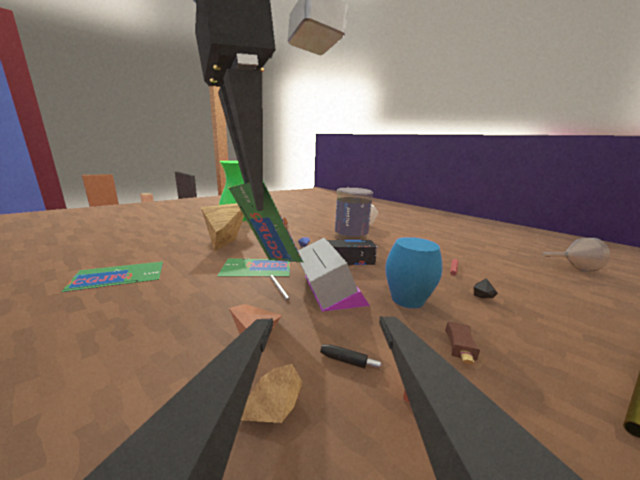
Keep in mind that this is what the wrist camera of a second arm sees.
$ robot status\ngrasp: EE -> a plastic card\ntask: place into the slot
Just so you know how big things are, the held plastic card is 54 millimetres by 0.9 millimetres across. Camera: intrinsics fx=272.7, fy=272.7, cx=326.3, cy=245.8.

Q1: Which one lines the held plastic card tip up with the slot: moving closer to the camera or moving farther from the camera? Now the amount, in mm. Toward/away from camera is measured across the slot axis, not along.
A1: Can't tell exactly from this view: probably between 3.0 mm closer and 7.0 mm farther. A closer look or another angle would help.
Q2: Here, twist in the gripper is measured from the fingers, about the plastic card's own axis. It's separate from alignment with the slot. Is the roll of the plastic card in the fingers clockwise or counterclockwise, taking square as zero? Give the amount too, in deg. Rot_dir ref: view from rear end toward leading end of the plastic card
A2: 26.0° counterclockwise
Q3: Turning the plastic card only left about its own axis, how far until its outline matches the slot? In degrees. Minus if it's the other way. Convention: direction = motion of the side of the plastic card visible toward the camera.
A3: 36.2
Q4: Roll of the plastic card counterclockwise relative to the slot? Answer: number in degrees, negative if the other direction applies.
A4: 36.2
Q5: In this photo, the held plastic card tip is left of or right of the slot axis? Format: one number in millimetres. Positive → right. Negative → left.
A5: -32.9
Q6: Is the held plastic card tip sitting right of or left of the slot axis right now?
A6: left
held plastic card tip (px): [285, 261]
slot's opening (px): [318, 257]
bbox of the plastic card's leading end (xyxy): [269, 259, 302, 262]
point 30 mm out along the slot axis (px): [307, 233]
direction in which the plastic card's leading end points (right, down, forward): [0.36, 0.83, 0.43]
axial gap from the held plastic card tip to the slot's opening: 14.1 mm
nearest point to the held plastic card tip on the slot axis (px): [313, 246]
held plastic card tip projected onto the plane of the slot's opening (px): [291, 272]
